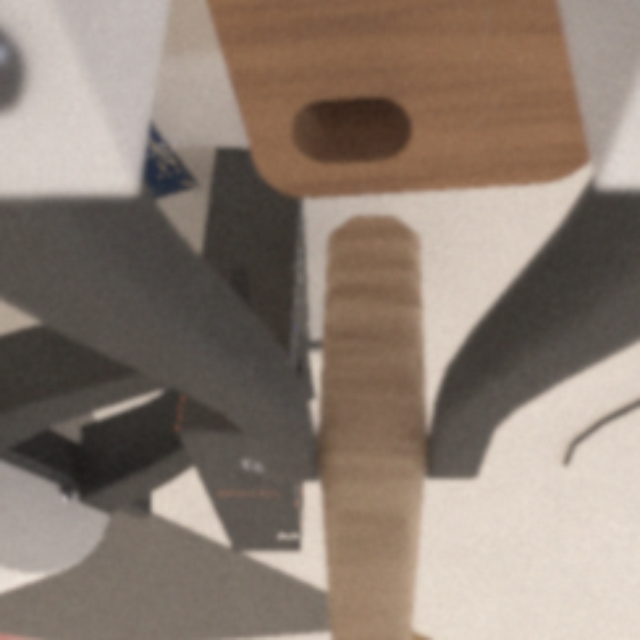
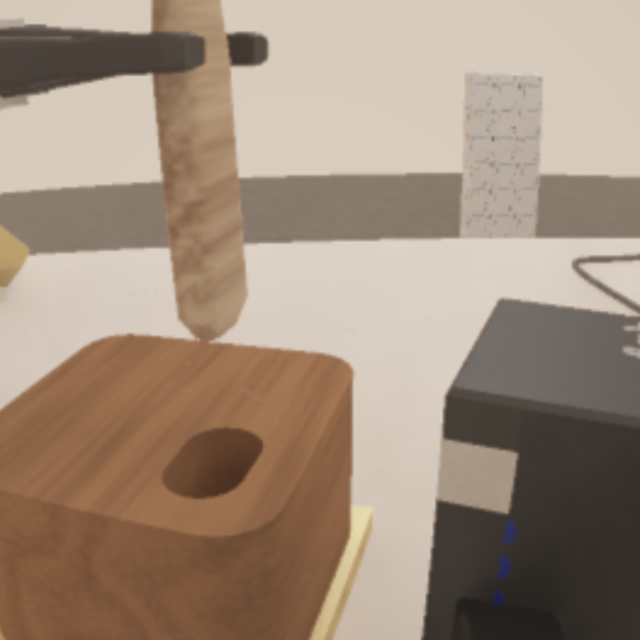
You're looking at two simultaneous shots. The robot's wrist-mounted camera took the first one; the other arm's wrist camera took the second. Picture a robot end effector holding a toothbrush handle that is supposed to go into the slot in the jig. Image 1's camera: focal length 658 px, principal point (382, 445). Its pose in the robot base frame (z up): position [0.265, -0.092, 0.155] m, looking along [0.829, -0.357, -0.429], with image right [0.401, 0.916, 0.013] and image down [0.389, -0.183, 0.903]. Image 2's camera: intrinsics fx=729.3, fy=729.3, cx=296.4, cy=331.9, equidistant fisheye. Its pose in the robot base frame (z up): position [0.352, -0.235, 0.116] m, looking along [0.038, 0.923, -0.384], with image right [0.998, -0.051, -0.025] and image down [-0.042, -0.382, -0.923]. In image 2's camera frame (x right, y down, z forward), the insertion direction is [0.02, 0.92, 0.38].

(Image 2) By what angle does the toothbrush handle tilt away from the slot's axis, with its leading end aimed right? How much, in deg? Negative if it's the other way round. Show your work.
Leading end at (216, 329)
50 mm back along its center line: (187, 9)
If it were straight, that would be at (198, 8)
The difference has a component of 10.8 px left
At about 6.93 px/mm, that's 10.8 / 6.93 = 1.6 mm
Its tail end leans asin(1.6 / 50) = 2° that way, so its leading end points right
Final answer: 2
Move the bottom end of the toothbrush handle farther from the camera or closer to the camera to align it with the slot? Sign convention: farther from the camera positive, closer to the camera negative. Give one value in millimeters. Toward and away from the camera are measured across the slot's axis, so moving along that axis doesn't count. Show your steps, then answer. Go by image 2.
Image 2: leading end at (216, 329), slot at (213, 460)
Image 1: leading end at (374, 224), slot at (351, 132)
Let g be the gap along the axis, d the offset away from image 2's camera, and s the offset to the right in image 2
s ≈ 2.2 mm
In image 2 it looks 20.8 mm out along the axis: 0.85 g + 0.53 d - 0.01 s = 20.8
In image 1 it looks 4.0 mm across the axis (right is positive): 0.85 d + 0.53 s = 4.0
Solving: g = 22.4 mm, d = 3.3 mm
Final answer: -3.3
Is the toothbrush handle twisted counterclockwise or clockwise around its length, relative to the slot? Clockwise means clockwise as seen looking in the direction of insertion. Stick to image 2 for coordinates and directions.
clockwise
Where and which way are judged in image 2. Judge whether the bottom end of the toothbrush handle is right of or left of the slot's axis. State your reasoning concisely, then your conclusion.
Leading end at (216, 329), slot at (213, 460)
Gap along the axis ≈ 22.5 mm
Pushed straight in, it lands at (225, 449)
Its miss has a component of 13.0 px right
Scale that way ≈ 5.82 px/mm
Offset = 13.0 / 5.82 = 2.2 mm
Final answer: right
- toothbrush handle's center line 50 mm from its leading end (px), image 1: (372, 492)
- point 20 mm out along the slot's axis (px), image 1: (350, 212)
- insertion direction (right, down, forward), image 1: [-0.01, -0.90, 0.43]
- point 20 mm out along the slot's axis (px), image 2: (204, 353)
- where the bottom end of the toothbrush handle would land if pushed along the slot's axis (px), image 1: (373, 133)
